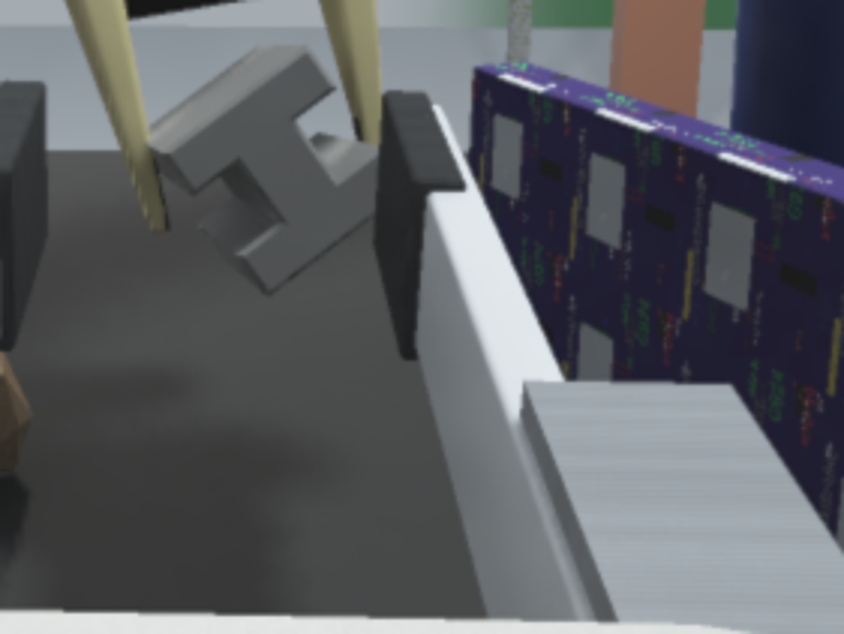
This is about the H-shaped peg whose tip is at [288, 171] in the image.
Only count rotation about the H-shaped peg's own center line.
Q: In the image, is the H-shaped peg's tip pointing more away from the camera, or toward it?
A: Toward

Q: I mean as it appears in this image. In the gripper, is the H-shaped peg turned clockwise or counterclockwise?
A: Counterclockwise

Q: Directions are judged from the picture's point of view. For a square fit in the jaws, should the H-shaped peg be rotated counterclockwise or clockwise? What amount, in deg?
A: Clockwise, 26.1°

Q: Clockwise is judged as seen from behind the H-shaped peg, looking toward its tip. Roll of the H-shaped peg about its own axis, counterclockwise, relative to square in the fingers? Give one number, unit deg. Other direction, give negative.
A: -26.1
